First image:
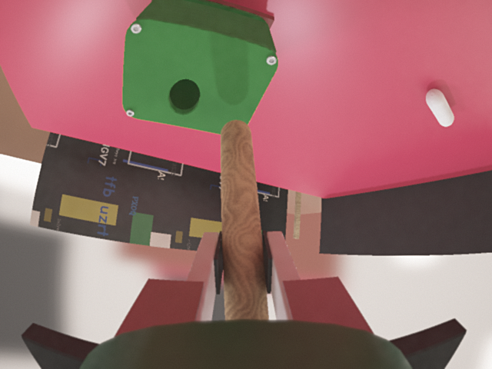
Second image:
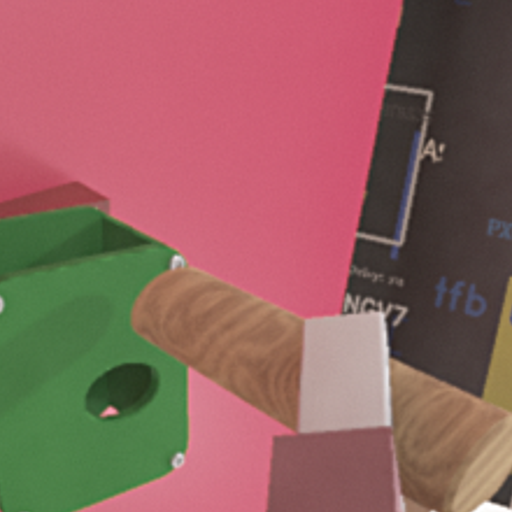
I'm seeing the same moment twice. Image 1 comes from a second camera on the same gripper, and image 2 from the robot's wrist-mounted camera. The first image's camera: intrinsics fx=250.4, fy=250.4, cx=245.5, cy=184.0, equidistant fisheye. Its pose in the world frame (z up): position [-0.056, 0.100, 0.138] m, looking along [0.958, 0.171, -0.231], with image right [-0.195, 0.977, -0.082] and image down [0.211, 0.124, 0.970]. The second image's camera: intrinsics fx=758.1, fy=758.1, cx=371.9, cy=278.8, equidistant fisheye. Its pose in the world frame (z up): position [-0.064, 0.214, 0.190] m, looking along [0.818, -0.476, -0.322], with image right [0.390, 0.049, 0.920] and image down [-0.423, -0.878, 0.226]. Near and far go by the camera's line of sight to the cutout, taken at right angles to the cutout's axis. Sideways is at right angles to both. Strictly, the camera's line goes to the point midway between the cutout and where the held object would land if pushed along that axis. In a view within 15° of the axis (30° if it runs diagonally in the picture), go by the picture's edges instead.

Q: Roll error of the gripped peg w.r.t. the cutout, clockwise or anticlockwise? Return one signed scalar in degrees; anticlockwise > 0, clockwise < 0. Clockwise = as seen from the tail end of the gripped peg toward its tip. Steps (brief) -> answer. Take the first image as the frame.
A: Across its tip, its midline runs from (222, 135) to (249, 133)
Matched to the cutout, that would run from (223, 132) to (248, 136)
So it's rolled about 20° anticlockwise
Answer: +20
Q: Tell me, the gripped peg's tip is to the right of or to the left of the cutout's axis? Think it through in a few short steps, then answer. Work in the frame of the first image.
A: Tip at (236, 134), cutout at (184, 97)
Gap along the axis ≈ 14.1 mm
Pushed straight in, it lands at (235, 117)
Its miss has a component of 53.3 px to the right
Scale that way ≈ 1.74 px/mm
Offset = 53.3 / 1.74 = 30.6 mm
Answer: Right
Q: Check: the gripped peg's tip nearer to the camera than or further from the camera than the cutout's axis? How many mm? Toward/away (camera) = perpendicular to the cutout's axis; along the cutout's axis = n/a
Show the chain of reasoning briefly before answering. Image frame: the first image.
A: The first image: tip at (236, 134), cutout at (184, 97)
The second image: tip at (167, 300), cutout at (123, 392)
Let g be the gap along the axis, d the offset away from the first image's camera, and s the offset to the right in the first image
s ≈ 30.6 mm
In the first image it looks 14.1 mm out along the axis: 0.63 g + 0.77 d - 0.13 s = 14.1
In the second image it looks -25.9 mm across the axis (down is positive): -0.87 d - 0.5 s = -25.9
Solving: g = 13.8 mm, d = 12.2 mm
Answer: Further, 12.2 mm
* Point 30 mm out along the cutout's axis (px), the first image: (176, 136)
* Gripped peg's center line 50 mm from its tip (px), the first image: (240, 217)
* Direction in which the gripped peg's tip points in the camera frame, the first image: [-0.06, -0.85, 0.52]
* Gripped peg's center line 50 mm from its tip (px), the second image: (295, 370)
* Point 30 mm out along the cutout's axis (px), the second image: (181, 440)
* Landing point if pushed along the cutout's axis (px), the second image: (139, 283)
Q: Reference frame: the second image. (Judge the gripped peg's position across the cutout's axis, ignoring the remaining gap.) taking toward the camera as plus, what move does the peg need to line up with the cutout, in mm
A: -17.8 mm
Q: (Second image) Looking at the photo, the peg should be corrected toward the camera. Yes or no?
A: No
